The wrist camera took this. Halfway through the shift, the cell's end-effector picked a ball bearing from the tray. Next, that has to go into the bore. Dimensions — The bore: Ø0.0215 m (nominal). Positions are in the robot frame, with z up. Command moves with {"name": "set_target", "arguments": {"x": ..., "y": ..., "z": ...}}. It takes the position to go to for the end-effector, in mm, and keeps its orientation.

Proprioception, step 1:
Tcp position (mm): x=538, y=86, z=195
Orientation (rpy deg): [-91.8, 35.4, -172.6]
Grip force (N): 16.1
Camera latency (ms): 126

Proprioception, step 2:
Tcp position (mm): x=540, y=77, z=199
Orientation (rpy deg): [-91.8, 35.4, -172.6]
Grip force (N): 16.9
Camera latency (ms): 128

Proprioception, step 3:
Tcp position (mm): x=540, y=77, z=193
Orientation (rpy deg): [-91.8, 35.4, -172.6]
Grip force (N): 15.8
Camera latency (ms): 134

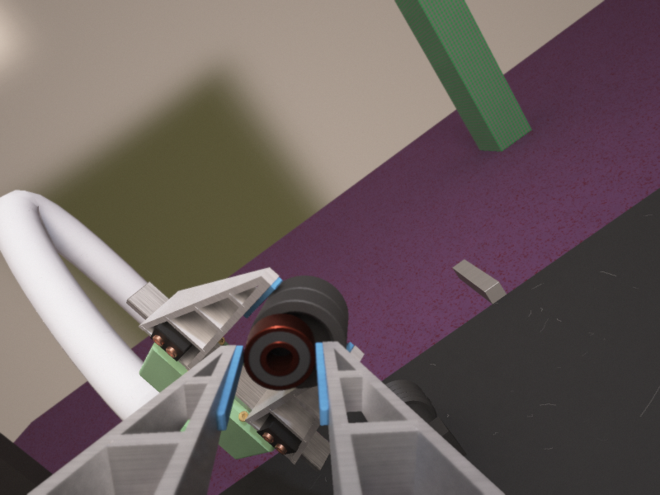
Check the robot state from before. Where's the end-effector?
x=540, y=77, z=193

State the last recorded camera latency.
134 ms

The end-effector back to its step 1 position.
{"name": "set_target", "arguments": {"x": 538, "y": 86, "z": 195}}
